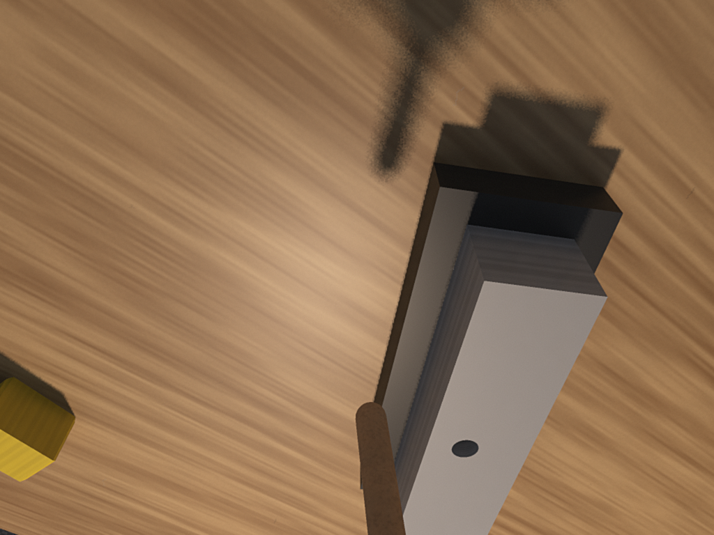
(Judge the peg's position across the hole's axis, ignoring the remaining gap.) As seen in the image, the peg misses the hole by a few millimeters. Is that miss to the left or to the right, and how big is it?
To the left, 18.4 mm

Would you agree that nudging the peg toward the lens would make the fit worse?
Yes

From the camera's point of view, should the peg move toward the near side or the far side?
Toward the far side.

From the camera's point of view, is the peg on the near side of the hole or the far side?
The near side.

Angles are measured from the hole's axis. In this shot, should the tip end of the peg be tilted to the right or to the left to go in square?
It should be tilted to the right.

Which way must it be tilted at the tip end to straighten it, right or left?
right

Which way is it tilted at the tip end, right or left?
left
